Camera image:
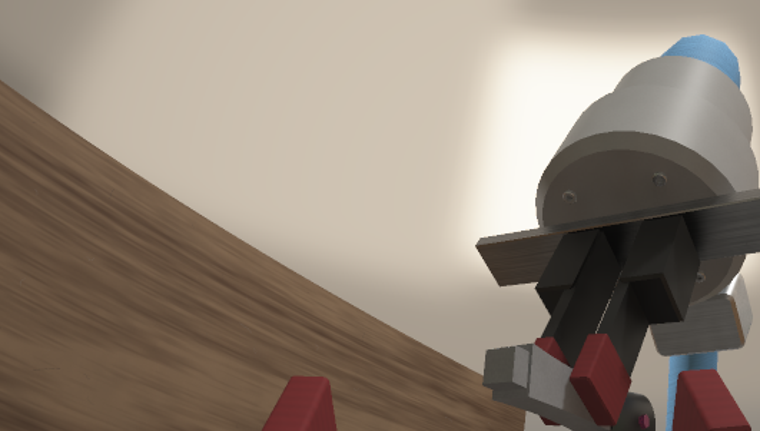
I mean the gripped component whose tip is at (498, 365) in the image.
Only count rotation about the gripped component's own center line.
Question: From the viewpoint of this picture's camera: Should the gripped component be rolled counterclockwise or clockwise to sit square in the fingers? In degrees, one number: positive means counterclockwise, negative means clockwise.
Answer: -4
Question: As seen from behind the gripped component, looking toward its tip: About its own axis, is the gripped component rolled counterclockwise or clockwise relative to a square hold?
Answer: clockwise
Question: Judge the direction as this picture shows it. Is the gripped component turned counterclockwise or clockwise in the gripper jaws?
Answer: counterclockwise
